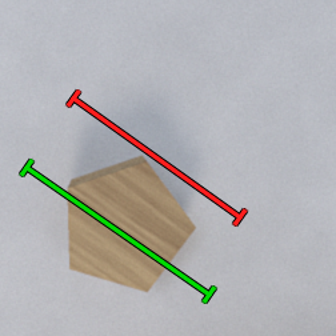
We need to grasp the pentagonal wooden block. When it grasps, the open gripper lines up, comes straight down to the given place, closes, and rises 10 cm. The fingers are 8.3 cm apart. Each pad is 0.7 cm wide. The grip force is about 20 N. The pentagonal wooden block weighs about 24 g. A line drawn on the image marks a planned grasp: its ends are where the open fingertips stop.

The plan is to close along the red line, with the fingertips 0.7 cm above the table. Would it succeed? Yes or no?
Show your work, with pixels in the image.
Open fingertips: [73, 98] and [240, 217]
Way in: clear.
The fingers overlap it by 1.7 cm from their tips.
They only catch its edge, so the first finger pushes it aside.
Answer: No
